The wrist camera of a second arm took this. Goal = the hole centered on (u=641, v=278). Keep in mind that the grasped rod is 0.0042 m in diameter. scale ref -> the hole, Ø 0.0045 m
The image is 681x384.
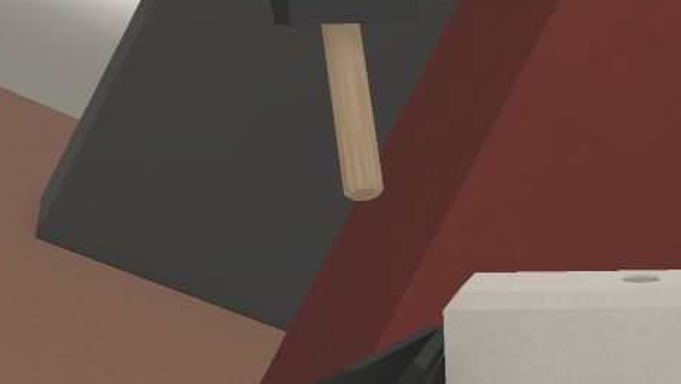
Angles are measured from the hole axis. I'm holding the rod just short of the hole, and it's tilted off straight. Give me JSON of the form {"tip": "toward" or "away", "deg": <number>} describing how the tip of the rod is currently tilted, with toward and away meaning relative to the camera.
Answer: {"tip": "toward", "deg": 29.5}
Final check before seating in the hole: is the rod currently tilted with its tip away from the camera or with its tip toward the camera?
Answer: It is tilted with its tip 29.5° toward the camera.
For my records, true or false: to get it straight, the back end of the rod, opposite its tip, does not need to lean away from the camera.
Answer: True
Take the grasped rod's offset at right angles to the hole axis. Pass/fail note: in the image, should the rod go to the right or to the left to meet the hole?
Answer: To the right
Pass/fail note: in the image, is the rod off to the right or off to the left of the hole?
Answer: Off to the left
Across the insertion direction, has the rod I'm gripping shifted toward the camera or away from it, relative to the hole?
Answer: It has shifted toward the camera.
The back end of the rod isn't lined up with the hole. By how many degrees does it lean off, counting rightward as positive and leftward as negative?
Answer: -7.9°
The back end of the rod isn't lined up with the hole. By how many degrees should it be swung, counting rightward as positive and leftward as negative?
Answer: +7.9°
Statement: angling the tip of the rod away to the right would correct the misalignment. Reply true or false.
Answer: false
